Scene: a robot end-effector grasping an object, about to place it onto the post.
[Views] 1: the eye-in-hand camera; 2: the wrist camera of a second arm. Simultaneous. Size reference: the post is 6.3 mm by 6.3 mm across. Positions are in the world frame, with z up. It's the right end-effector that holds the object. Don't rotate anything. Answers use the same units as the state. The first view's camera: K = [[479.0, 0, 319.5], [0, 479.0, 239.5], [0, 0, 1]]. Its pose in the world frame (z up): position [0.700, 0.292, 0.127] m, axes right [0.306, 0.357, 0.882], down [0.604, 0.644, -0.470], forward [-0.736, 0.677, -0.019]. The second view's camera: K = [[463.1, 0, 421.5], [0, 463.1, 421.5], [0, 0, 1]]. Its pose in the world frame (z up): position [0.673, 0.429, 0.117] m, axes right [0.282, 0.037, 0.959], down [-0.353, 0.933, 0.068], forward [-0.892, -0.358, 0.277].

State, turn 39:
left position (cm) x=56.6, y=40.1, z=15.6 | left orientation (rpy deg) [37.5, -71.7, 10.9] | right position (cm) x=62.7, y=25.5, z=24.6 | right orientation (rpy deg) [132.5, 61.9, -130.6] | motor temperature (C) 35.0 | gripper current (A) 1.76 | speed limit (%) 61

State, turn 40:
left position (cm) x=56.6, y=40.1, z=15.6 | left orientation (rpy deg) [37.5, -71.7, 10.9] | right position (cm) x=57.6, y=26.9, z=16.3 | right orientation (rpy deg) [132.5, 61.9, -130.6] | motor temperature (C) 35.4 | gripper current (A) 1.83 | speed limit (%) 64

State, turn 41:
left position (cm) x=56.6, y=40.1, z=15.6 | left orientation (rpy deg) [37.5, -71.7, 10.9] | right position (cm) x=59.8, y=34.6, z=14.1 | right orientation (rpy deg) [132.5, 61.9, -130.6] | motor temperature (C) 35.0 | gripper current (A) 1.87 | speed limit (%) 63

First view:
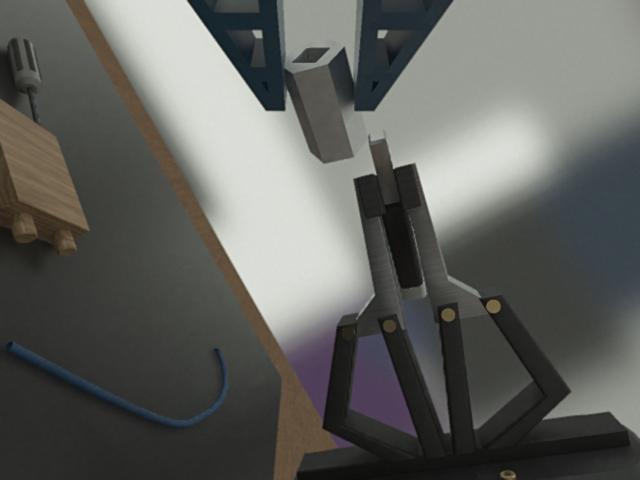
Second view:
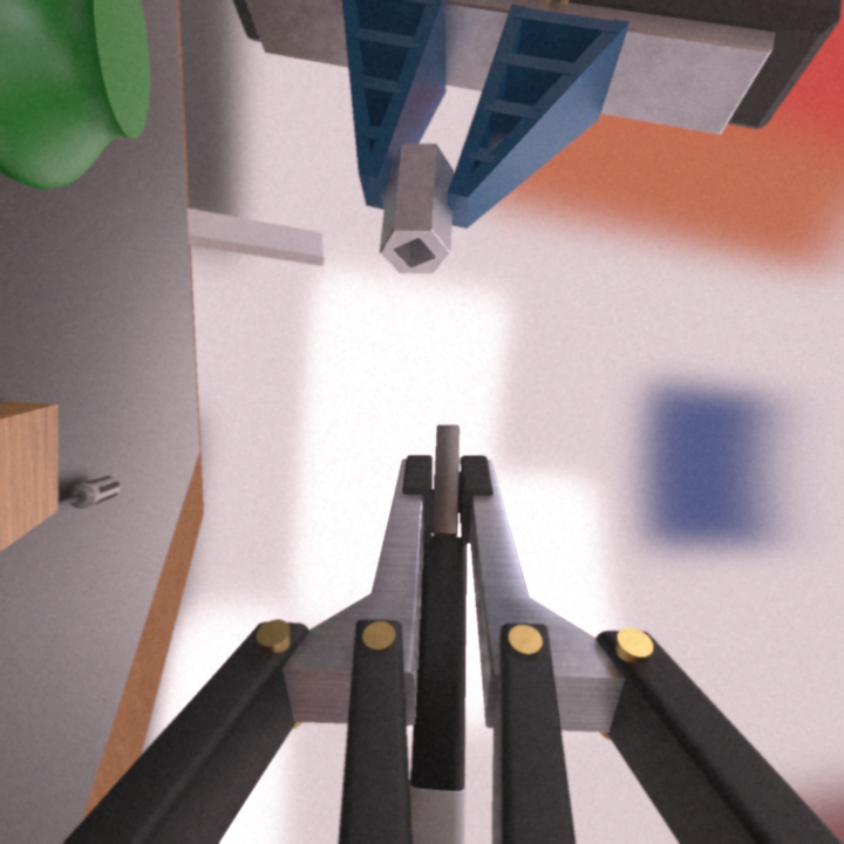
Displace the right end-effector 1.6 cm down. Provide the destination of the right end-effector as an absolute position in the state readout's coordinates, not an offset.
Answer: x=59.8, y=34.6, z=12.5
